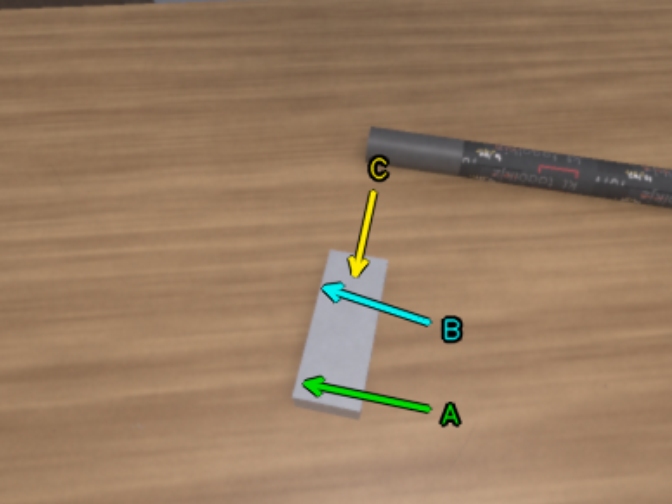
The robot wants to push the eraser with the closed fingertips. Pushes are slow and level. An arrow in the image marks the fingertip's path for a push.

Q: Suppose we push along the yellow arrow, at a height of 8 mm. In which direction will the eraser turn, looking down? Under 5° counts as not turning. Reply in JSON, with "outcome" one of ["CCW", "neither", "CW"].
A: {"outcome": "neither"}
